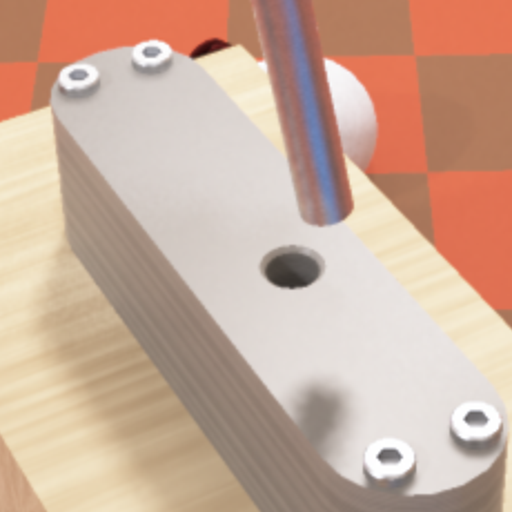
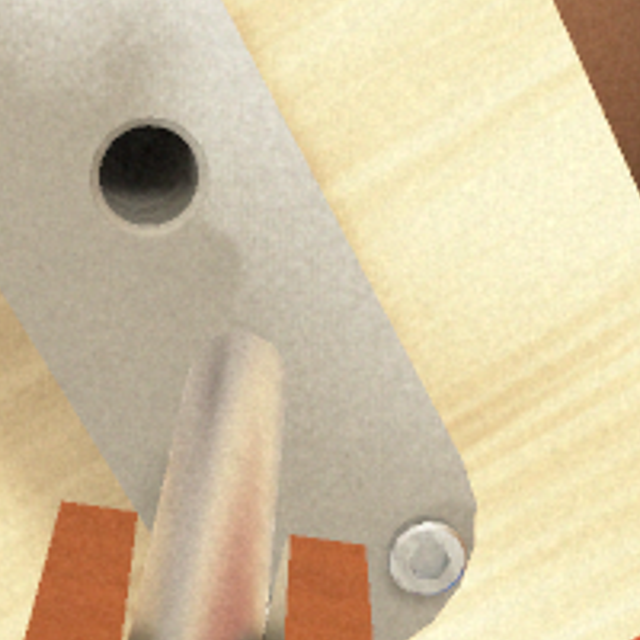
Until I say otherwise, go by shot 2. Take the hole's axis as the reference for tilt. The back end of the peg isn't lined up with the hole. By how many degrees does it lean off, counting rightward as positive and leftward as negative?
-8.3°
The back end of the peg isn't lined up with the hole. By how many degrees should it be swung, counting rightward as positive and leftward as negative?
+8.3°
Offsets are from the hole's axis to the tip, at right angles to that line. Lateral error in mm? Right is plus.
1 mm
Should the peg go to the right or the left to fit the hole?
It should go to the left.
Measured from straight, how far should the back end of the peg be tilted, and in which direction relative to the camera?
4.8°, away from the camera
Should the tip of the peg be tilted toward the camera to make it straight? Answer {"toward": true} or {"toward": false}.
{"toward": true}
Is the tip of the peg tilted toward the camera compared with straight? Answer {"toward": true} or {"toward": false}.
{"toward": false}
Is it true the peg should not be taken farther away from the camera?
Yes
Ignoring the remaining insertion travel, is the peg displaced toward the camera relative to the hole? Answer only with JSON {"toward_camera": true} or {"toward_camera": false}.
{"toward_camera": false}
